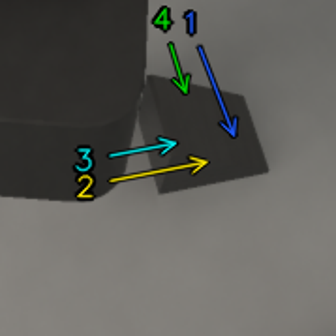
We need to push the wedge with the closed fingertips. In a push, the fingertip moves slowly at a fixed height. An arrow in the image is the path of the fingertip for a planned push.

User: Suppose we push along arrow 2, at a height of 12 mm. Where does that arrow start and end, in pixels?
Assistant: From (110, 180) to (206, 162)

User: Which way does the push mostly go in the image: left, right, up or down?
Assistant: right

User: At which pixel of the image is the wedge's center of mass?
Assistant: (191, 134)

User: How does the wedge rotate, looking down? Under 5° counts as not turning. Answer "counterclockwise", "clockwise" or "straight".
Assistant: counterclockwise
